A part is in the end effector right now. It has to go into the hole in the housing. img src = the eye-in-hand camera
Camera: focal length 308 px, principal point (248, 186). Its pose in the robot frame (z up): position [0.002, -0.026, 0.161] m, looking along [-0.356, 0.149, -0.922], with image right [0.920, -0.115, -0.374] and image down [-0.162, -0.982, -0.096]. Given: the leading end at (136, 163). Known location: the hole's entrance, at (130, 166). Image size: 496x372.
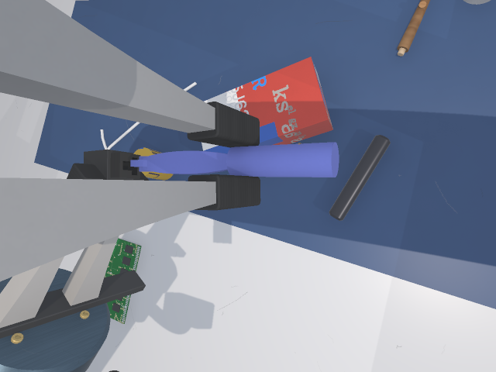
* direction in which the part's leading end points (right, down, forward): [-0.86, -0.02, 0.50]
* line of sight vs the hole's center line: 39°
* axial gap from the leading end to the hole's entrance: 3 mm

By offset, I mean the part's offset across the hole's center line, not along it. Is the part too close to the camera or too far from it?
Too far

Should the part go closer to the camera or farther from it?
Closer

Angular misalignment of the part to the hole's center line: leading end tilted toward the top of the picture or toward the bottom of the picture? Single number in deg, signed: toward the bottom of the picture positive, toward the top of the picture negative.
-2

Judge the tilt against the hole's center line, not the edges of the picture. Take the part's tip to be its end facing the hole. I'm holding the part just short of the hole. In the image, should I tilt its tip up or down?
Down

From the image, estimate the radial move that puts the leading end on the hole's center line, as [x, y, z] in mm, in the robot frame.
[-0.3, -1.0, 0.9]

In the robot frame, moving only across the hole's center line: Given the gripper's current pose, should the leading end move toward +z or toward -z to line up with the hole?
+z

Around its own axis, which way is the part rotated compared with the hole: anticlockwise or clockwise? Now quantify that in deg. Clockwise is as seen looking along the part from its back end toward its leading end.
anticlockwise, 1°

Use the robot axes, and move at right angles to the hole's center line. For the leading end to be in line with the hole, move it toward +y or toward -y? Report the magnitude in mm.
-y, 1 mm
